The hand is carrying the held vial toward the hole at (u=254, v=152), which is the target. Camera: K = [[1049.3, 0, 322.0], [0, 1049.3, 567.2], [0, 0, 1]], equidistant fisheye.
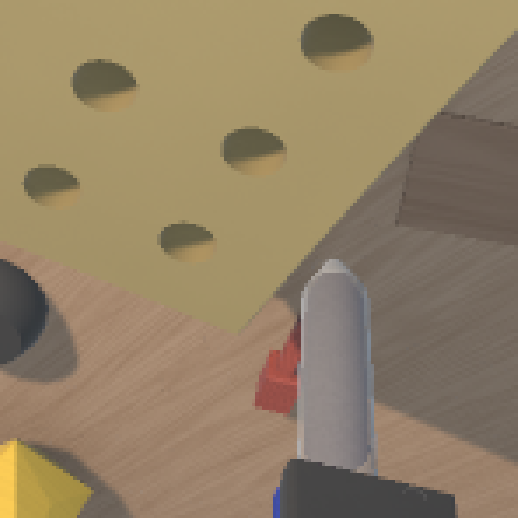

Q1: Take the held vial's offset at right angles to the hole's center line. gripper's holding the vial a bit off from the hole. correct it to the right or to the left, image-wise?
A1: to the left
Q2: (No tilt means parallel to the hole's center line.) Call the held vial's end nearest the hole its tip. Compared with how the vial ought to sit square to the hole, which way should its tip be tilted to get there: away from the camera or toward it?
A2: Toward it
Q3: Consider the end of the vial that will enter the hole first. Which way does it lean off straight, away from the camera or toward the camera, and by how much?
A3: Away from the camera, 13.1°
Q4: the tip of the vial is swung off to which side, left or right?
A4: left
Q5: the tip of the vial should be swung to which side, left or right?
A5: right
